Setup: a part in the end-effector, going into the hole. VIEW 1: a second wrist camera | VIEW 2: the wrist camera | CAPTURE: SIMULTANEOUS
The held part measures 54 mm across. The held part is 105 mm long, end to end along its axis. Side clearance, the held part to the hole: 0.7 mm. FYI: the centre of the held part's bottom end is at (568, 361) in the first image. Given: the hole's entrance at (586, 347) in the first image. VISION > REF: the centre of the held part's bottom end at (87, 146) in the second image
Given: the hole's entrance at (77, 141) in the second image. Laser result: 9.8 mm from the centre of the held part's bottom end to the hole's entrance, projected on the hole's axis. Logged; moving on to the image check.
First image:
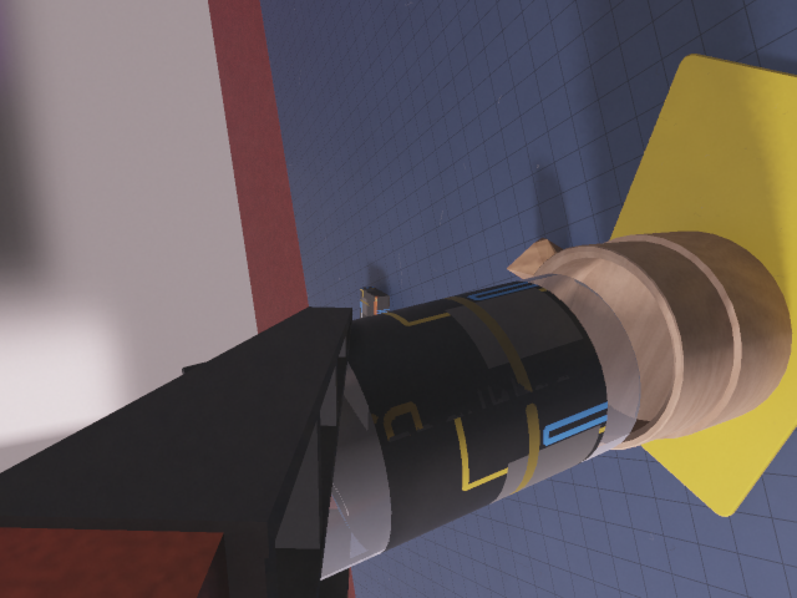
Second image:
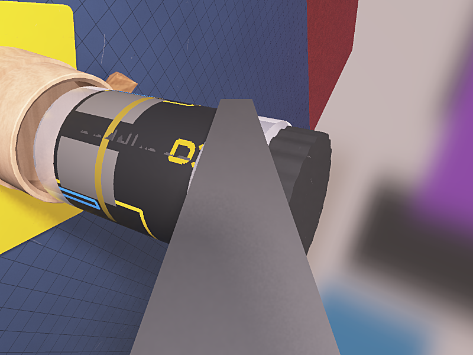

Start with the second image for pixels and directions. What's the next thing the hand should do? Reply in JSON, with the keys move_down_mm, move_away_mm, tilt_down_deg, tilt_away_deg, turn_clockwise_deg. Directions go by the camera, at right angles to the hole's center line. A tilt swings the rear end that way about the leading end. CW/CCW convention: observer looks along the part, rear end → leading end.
{"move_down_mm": -0.4, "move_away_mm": 3.0, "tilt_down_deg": 5, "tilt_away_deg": 4, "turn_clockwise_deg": 0}
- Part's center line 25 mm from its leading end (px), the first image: (502, 383)
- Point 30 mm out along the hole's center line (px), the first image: (512, 362)
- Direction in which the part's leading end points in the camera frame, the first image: [0.88, -0.20, 0.43]
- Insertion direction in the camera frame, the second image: [-0.87, -0.33, 0.36]
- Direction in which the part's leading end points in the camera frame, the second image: [-0.88, -0.24, 0.42]
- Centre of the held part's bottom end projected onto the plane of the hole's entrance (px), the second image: (72, 140)
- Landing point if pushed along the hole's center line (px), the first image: (591, 355)
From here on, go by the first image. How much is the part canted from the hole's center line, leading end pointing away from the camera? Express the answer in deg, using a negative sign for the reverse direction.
-4
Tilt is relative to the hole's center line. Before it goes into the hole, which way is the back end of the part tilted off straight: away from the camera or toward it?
The back end is tilted 4° away from the camera.
